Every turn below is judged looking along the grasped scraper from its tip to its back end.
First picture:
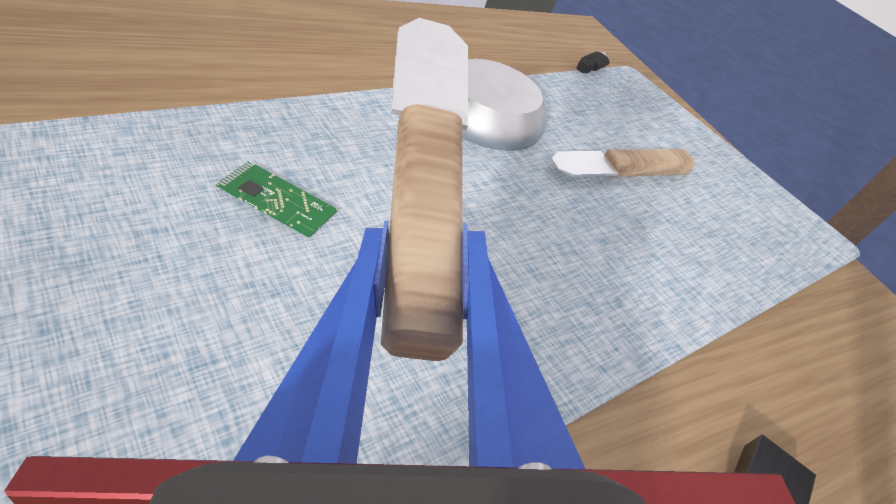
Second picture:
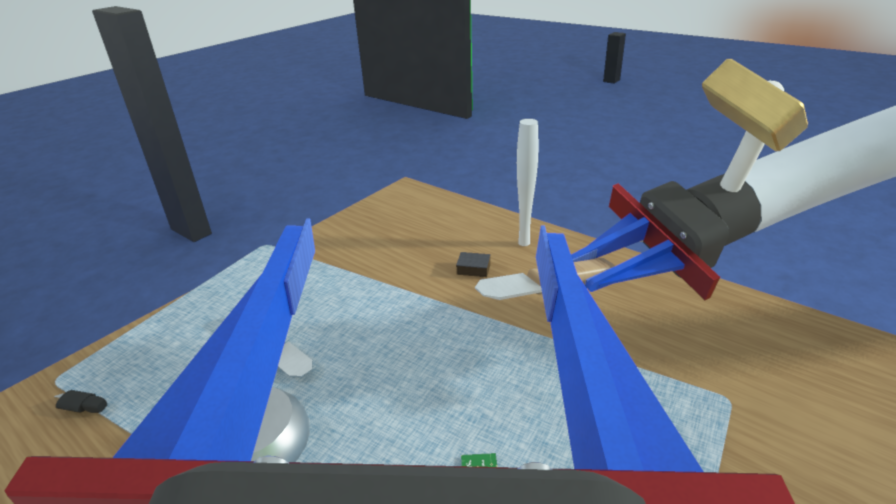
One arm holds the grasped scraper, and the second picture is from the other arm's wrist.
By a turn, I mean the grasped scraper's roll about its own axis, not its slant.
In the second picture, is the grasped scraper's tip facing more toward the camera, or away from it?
Toward
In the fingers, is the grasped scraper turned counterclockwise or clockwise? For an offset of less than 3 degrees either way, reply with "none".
Counterclockwise
